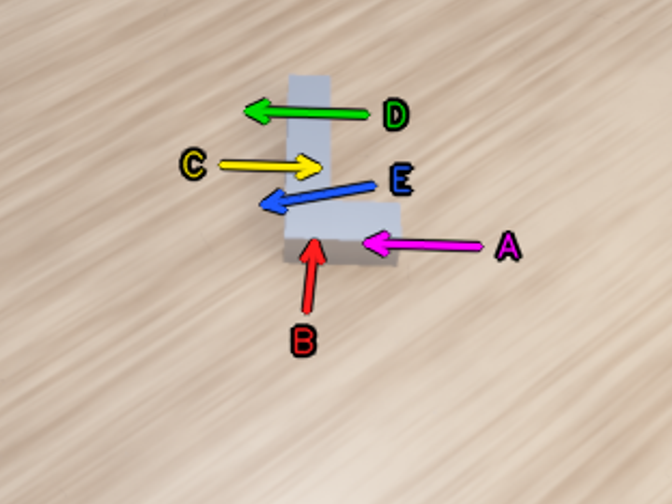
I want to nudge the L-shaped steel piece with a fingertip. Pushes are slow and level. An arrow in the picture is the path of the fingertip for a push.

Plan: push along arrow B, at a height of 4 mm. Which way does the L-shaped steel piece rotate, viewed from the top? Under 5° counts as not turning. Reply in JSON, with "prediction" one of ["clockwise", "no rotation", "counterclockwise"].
{"prediction": "no rotation"}
